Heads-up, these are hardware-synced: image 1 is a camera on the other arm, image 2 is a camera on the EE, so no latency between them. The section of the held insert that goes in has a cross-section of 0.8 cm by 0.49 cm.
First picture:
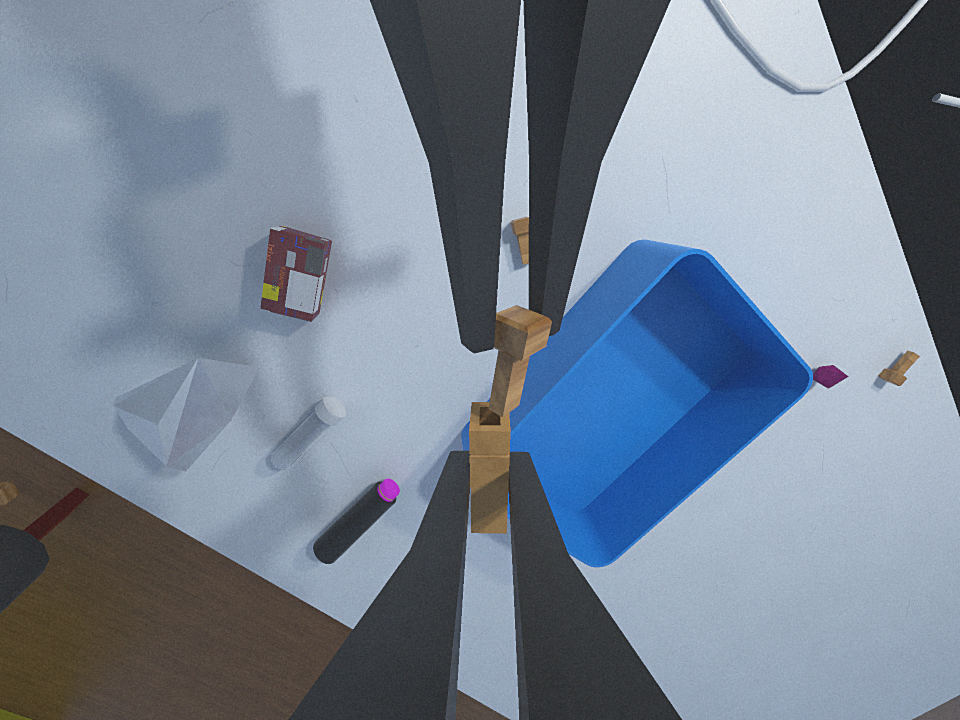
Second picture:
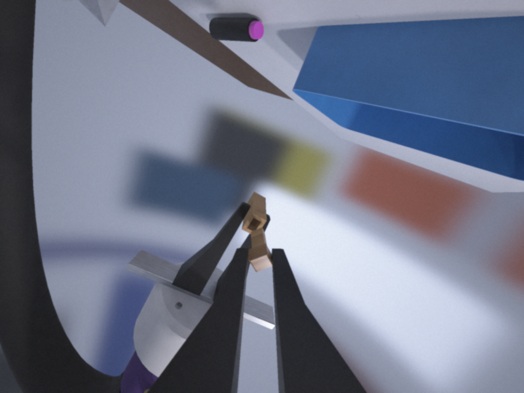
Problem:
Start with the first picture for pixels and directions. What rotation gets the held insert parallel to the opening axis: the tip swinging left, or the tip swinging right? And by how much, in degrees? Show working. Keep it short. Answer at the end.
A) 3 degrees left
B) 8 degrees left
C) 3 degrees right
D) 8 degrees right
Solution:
Tip at [503, 407]
20 mm back along its center line: [516, 344]
If it were straight, that would be at [505, 341]
The difference has a component of 10.5 px right
At about 3.94 px/mm, that's 10.5 / 3.94 = 2.7 mm
Its tail end leans asin(2.7 / 20) = 8° that way, so its tip points left
Answer: D
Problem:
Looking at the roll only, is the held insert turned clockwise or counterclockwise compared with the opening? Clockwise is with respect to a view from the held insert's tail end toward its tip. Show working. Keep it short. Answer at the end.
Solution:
Across its tip, its midline runs from [496, 403] to [511, 411]
Matched to the opening, that would run from [495, 406] to [512, 408]
So it's rolled about 37° clockwise
Answer: clockwise
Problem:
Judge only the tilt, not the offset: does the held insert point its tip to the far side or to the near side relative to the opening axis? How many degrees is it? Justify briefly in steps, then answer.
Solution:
Tip at [503, 407]
20 mm back along its center line: [516, 344]
If it were straight, that would be at [505, 341]
The difference has a component of 1.3 px to the near side
At about 1.62 px/mm, that's 1.3 / 1.62 = 0.8 mm
Its tail end leans asin(0.8 / 20) = 2° that way, so its tip points to the far side
Answer: far side, 2 degrees
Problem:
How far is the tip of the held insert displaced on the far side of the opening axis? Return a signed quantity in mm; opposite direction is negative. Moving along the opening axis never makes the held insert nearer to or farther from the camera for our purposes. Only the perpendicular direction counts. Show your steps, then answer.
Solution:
The first picture: tip at [503, 407], opening at [489, 415]
The second picture: tip at [257, 232], opening at [254, 225]
Let g be the gap along the axis, d the offset away from the first picture's camera, and s the offset to the right in the first picture
s ≈ 3.9 mm
In the first picture it looks 2.3 mm out along the axis: 0.82 g + 0.57 d - 0.01 s = 2.3
In the second picture it looks 4.5 mm out along the axis: 0.5 g - 0.77 d + 0.4 s = 4.5
Solving: g = 3.8 mm, d = -1.4 mm
Answer: -1.4
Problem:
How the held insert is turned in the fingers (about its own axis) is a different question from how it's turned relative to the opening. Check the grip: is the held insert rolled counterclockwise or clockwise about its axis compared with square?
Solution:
counterclockwise
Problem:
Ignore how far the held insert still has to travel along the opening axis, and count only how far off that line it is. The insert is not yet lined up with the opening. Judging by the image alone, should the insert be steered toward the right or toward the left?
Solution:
Toward the left
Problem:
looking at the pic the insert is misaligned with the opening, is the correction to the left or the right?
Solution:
to the left
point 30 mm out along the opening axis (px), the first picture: [490, 316]
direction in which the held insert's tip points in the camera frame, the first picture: [-0.13, 0.86, 0.49]
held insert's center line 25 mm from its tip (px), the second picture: [261, 259]
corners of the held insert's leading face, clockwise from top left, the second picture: [250, 231], [262, 227], [264, 232], [253, 236]
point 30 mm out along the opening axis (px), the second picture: [252, 252]
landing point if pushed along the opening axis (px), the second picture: [257, 229]
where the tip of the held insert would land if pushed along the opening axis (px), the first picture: [503, 418]
